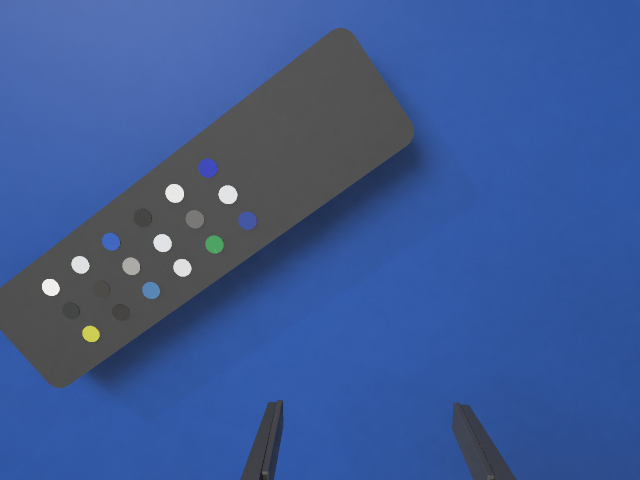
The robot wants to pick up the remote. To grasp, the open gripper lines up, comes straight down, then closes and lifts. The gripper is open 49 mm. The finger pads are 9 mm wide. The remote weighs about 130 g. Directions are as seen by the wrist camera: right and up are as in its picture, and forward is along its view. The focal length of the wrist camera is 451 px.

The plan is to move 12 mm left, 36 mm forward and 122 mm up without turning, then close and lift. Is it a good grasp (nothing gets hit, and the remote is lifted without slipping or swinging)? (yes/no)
no

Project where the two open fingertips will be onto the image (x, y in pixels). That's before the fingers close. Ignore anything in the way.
(258, 48) and (390, 47)

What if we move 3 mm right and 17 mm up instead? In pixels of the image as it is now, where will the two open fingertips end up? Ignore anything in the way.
(294, 356) and (463, 357)

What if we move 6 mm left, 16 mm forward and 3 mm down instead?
(267, 404) and (418, 406)

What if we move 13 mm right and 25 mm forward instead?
(325, 384) and (467, 386)
